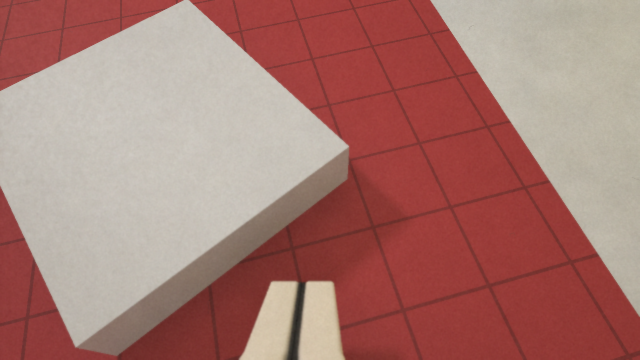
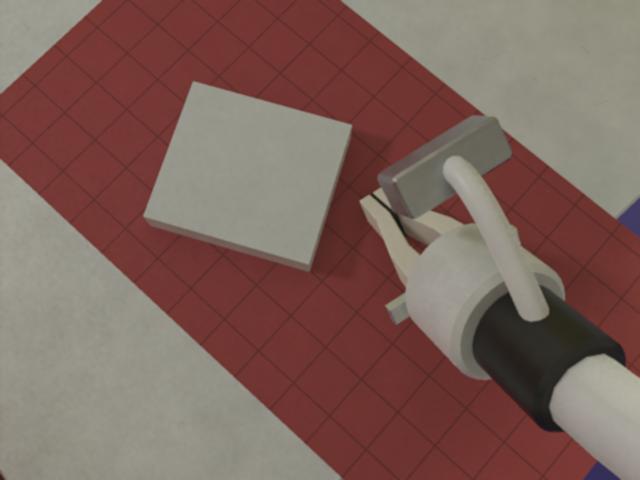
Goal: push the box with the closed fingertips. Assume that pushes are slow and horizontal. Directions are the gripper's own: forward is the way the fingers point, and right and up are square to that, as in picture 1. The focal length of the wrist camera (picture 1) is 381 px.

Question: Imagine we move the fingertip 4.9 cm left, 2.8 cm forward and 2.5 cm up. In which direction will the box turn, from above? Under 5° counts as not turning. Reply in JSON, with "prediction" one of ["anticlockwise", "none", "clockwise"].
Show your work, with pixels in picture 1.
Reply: The push goes from (303, 308) to (174, 203).
In picture 1, it goes mostly left.
The center of mass is at (158, 144).
The push's line passes below the center of mass.
Pushing left, below the center of mass, turns it clockwise.
Answer: {"prediction": "clockwise"}

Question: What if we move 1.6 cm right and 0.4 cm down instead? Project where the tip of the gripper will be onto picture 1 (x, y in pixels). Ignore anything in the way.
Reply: (354, 318)

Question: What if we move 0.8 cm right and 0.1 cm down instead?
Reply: (329, 310)

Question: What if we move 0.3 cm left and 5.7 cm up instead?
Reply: (284, 131)
